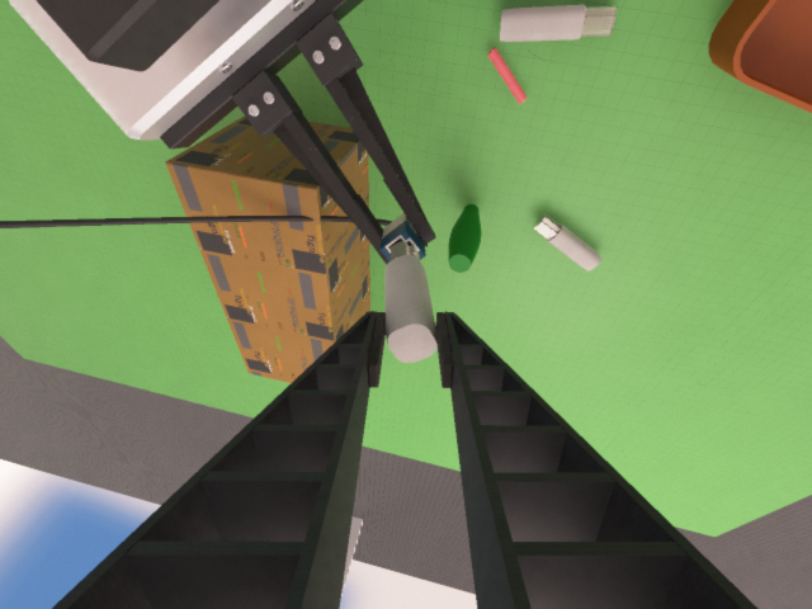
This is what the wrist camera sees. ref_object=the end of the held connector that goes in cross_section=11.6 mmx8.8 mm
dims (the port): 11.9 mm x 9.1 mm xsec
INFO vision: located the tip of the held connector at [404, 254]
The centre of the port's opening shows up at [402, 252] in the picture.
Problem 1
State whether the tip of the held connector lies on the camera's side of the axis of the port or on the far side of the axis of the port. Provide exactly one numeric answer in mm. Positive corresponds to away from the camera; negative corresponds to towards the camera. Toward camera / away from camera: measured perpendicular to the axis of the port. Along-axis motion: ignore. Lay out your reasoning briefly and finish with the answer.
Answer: Tip at [404, 254], port at [402, 252]
Gap along the axis ≈ 8.9 mm
Pushed straight in, it lands at [404, 247]
Its miss has a component of 5.2 px towards the camera
Scale that way ≈ 2.24 px/mm
Offset = 5.2 / 2.24 = 2.3 mm
Final answer: -2.3
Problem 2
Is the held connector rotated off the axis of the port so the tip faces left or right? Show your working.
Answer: Tip at [404, 254]
50 mm back along its center line: [410, 329]
If it were straight, that would be at [402, 311]
The difference has a component of 8.8 px right
At about 3.4 px/mm, that's 8.8 / 3.4 = 2.6 mm
Its back end leans asin(2.6 / 50) = 3° that way, so its tip points left
Final answer: Left
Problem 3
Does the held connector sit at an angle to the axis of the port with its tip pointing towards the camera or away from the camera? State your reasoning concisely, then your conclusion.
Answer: Tip at [404, 254]
50 mm back along its center line: [410, 329]
If it were straight, that would be at [402, 311]
The difference has a component of 18.8 px away from the camera
At about 2.98 px/mm, that's 18.8 / 2.98 = 6.3 mm
Its back end leans asin(6.3 / 50) = 7° that way, so its tip points towards the camera
Final answer: Towards
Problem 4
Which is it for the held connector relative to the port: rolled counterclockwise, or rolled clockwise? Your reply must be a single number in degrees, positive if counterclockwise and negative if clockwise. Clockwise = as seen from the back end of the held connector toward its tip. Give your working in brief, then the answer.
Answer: Across its tip, its midline runs from [394, 259] to [413, 250]
Matched to the port, that would run from [395, 260] to [412, 248]
So it's rolled about 12° clockwise
Final answer: -12
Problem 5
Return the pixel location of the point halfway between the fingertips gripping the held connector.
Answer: [410, 322]
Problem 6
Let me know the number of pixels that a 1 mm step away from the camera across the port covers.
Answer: 2.2
